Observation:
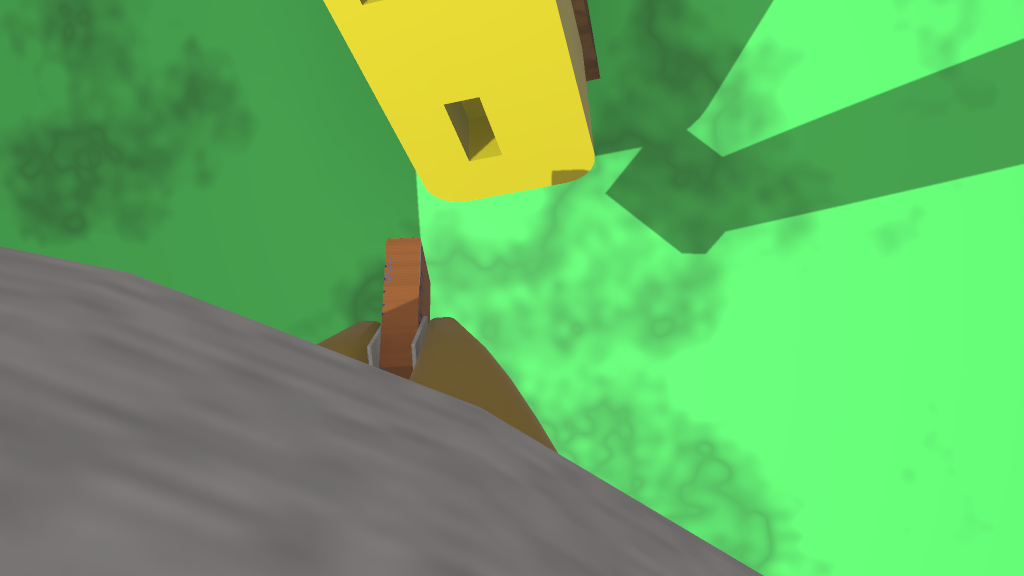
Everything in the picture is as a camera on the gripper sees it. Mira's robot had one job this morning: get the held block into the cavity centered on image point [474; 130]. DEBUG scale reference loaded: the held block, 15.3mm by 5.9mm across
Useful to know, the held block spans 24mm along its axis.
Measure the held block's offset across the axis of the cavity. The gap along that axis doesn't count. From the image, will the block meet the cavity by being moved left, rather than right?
No
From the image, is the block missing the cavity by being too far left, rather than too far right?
Yes
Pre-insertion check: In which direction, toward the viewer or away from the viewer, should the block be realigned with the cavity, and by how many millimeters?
Toward the viewer, 9.2 mm
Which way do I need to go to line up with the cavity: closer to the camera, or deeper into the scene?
Closer to the camera.
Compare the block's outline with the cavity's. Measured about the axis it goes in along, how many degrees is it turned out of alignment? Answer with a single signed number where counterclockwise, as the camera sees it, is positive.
-12.3 degrees
